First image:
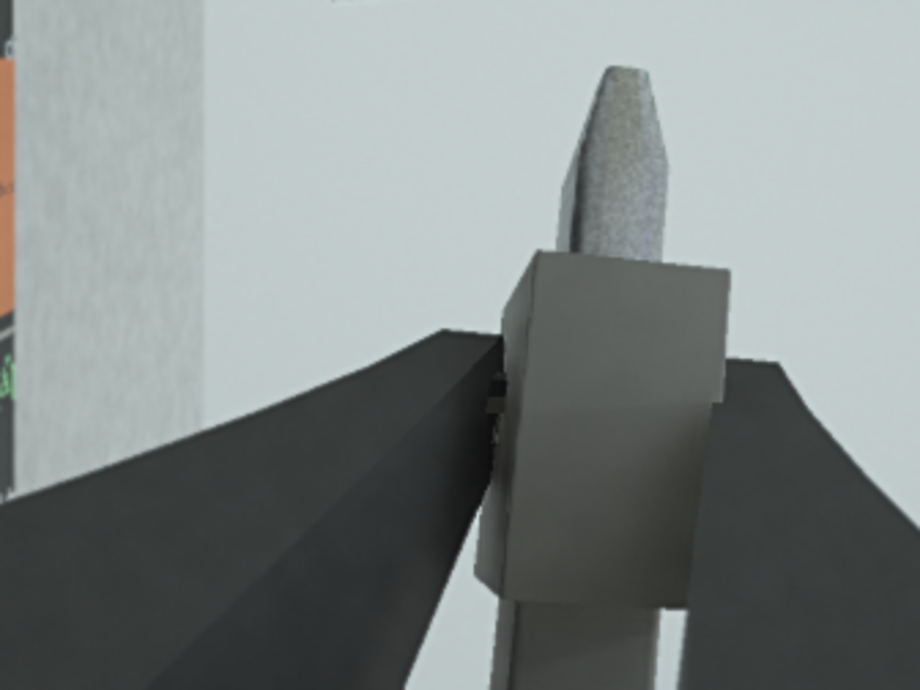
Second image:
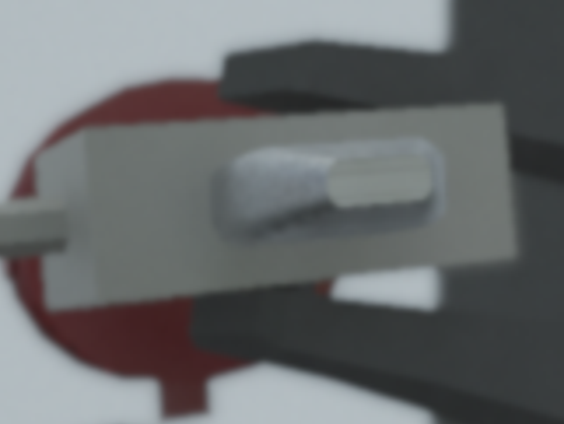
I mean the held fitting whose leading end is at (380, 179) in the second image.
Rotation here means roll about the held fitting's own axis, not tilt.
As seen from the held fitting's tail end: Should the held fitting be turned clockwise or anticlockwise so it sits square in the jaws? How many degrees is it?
anticlockwise, 11°
